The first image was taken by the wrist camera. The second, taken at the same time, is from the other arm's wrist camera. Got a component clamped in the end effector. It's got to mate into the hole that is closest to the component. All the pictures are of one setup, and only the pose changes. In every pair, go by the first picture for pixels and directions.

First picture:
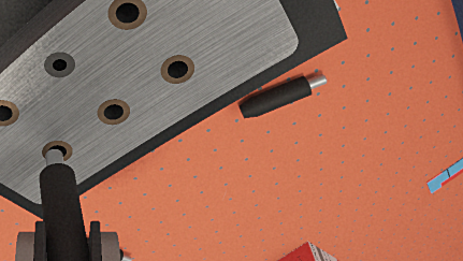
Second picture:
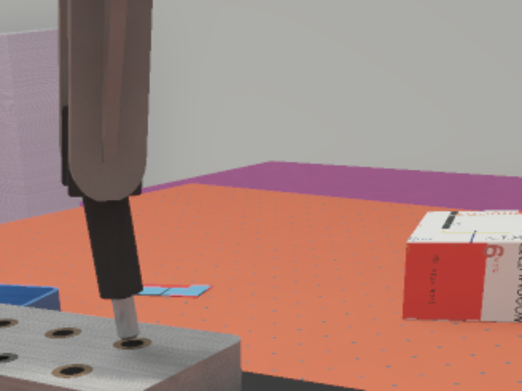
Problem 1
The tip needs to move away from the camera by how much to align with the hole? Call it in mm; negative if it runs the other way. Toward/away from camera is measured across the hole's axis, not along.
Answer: 0.9
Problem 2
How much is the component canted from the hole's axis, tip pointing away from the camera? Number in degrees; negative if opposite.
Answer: 5
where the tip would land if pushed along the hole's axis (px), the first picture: (53,150)

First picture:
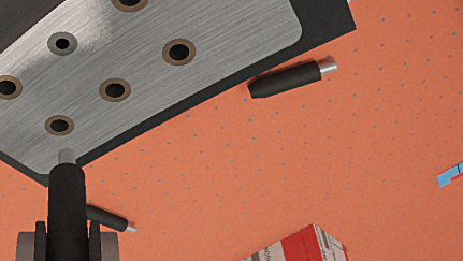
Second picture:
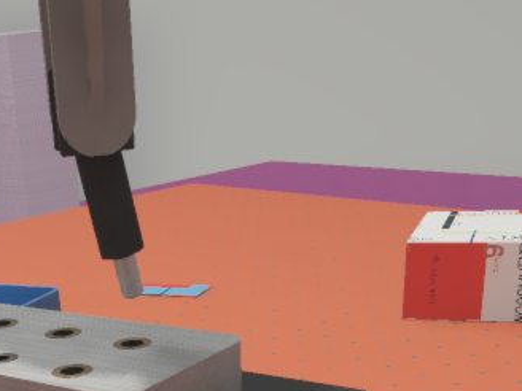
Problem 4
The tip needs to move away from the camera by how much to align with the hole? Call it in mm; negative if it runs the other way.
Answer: -1.5
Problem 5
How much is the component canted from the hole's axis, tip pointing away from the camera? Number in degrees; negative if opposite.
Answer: 10
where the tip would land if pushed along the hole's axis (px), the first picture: (66,128)

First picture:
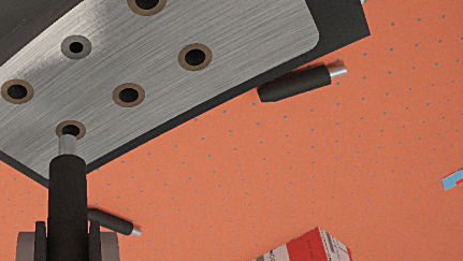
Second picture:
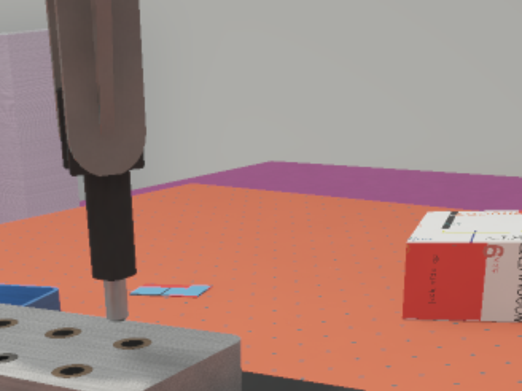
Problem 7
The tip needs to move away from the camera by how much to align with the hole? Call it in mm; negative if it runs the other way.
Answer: 3.3
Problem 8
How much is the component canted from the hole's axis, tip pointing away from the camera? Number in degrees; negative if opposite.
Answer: 0
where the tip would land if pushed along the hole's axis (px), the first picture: (67,123)

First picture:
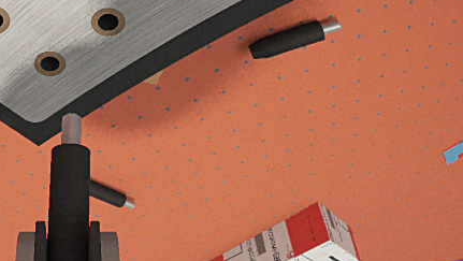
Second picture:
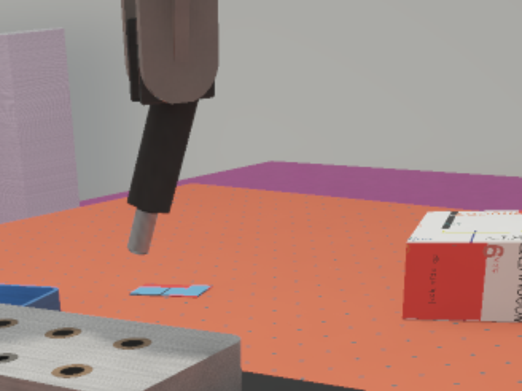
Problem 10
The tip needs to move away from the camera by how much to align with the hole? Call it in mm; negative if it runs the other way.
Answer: -3.5
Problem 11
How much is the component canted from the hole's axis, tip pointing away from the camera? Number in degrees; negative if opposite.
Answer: -18
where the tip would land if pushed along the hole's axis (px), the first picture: (71,72)
